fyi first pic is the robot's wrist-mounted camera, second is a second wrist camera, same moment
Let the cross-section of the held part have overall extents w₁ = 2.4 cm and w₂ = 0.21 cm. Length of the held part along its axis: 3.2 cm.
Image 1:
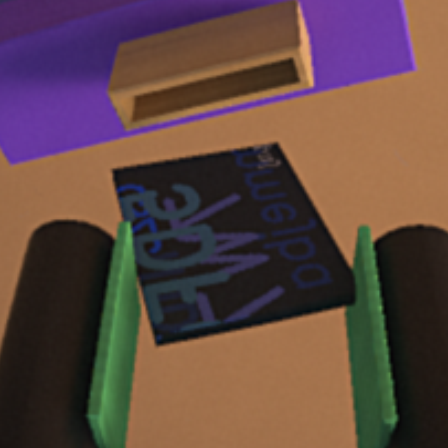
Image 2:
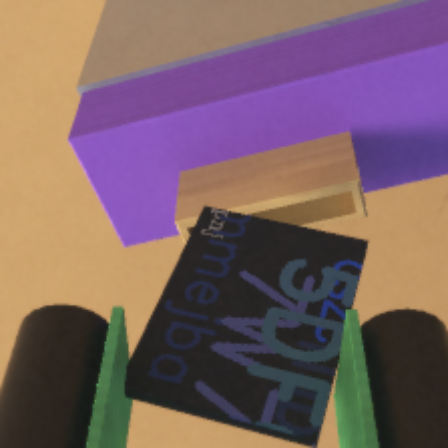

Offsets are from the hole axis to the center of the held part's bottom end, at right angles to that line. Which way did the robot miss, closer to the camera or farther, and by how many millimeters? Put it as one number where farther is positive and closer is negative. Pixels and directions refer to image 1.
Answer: +6 mm
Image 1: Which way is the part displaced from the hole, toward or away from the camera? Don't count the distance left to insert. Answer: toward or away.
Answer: away
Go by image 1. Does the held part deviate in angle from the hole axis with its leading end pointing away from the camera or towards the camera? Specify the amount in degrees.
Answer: 8 deg away
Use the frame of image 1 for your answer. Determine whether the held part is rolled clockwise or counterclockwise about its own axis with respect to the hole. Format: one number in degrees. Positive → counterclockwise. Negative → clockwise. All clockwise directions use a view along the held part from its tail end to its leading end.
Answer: -17
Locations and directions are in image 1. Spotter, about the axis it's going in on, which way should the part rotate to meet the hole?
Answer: Counterclockwise
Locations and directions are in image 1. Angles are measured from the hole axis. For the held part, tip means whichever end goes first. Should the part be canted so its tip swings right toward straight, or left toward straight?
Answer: Right
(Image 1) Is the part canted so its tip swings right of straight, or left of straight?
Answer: Left
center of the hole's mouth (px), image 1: (208,91)
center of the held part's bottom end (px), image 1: (196,160)
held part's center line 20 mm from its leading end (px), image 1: (233,251)
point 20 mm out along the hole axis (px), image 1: (201,184)
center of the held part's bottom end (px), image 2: (284,227)
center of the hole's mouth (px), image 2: (271,220)
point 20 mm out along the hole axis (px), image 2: (275,313)
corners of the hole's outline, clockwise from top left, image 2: (186,228), (351,190), (356,212), (195,248)
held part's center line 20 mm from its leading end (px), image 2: (244,336)
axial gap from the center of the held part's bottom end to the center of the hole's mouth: 0.009 m
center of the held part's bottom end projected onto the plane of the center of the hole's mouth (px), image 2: (282,190)
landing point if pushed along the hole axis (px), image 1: (199,122)
